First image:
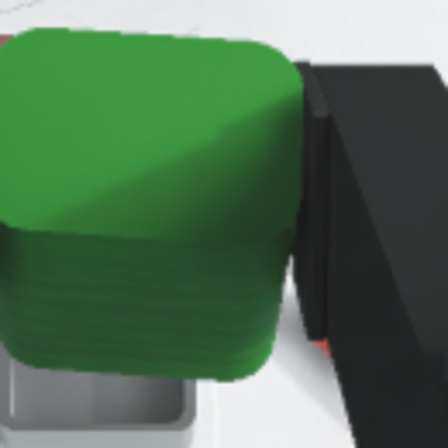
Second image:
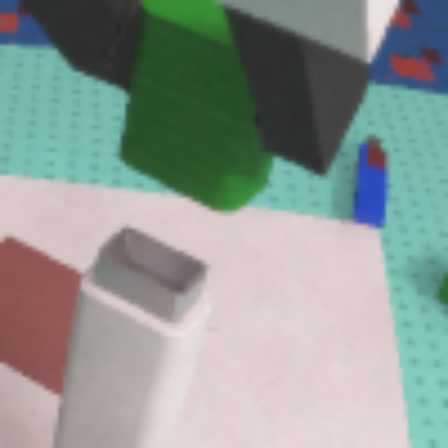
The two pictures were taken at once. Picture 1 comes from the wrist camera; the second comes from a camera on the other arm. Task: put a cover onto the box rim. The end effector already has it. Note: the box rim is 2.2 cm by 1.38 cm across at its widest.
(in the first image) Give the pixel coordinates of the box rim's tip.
[97, 369]
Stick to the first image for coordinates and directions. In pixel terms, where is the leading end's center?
[138, 282]
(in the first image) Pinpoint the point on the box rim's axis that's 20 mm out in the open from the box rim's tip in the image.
[95, 302]
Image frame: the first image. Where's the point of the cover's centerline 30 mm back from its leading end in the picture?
[141, 150]
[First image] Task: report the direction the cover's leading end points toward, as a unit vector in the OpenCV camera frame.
[0.00, 0.58, 0.82]
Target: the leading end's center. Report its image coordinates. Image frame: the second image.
[193, 168]
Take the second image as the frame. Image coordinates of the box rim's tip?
[153, 260]
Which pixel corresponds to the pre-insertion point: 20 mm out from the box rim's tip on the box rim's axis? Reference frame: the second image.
[169, 184]
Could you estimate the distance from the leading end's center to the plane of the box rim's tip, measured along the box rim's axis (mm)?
26 mm
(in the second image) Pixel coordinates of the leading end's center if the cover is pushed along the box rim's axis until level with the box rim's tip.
[170, 269]
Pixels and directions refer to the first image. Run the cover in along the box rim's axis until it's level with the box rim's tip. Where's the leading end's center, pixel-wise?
[136, 373]
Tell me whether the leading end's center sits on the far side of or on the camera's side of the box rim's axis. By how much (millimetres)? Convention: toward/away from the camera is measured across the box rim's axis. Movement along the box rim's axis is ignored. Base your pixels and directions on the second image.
camera's side, 2 mm
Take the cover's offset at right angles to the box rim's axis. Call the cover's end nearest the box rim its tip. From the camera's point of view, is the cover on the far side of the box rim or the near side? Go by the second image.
The near side
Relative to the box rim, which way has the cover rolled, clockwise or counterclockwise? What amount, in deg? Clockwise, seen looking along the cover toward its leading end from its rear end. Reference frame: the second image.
clockwise, 4°
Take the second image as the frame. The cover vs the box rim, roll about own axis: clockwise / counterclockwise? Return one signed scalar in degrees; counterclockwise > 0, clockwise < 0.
-4
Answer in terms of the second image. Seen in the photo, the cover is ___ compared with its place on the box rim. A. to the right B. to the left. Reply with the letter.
A
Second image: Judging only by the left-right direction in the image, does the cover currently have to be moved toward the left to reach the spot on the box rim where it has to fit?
Yes
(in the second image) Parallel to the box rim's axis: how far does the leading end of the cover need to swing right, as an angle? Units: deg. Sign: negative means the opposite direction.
0
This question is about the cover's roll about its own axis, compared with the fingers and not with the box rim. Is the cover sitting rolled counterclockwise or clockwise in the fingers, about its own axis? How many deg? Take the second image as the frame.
clockwise, 4°
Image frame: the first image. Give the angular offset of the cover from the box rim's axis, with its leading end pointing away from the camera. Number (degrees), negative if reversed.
0
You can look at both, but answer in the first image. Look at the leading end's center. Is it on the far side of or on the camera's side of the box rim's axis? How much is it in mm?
0 mm
